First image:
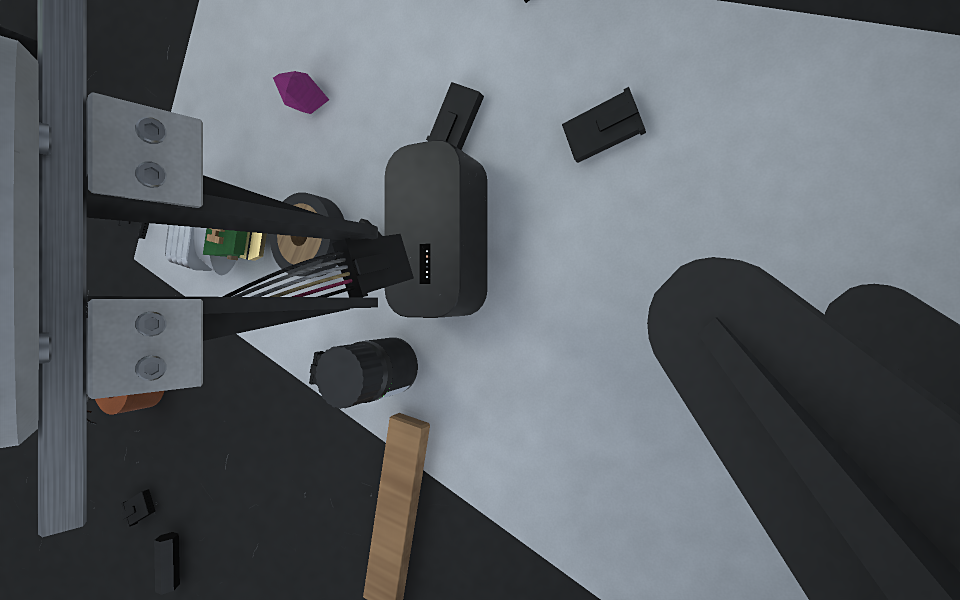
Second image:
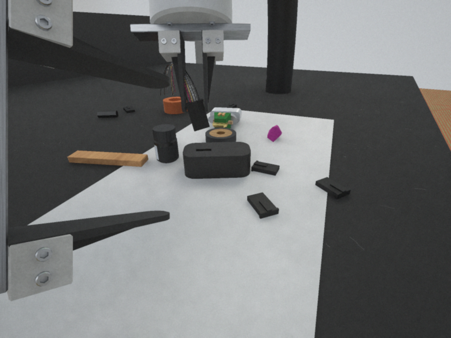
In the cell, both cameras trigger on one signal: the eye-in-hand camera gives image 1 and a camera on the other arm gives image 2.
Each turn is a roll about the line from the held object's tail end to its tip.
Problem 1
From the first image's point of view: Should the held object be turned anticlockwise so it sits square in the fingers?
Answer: no
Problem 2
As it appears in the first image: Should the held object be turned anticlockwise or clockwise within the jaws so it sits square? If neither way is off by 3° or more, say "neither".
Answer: clockwise
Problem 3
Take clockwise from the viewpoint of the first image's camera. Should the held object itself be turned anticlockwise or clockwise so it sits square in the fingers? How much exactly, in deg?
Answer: clockwise, 12°
